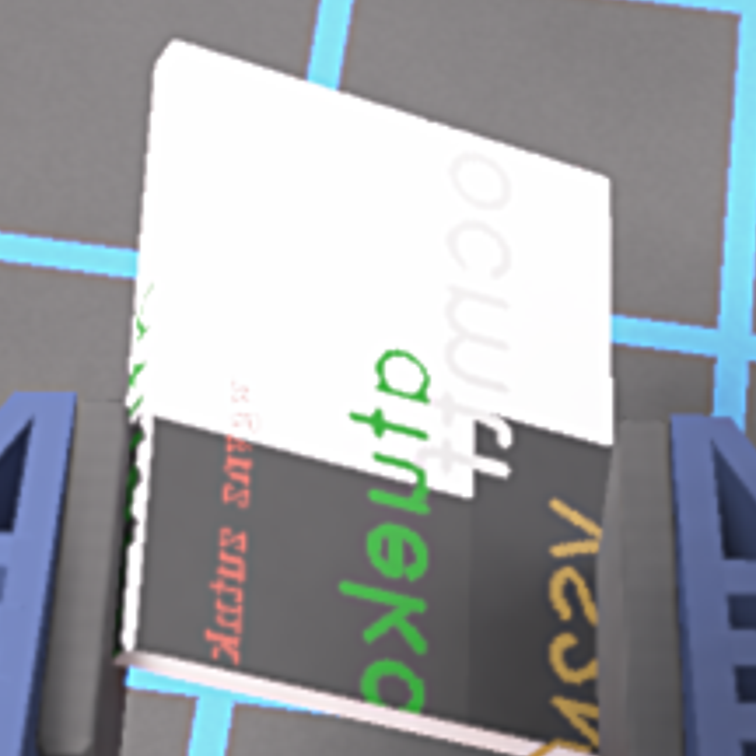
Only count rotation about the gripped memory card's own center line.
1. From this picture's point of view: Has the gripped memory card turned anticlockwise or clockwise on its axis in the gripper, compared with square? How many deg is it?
clockwise, 25°
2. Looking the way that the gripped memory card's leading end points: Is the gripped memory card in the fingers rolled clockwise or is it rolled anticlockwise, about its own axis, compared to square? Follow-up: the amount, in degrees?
clockwise, 25°
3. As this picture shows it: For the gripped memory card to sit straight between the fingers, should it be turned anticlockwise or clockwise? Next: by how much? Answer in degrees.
anticlockwise, 25°
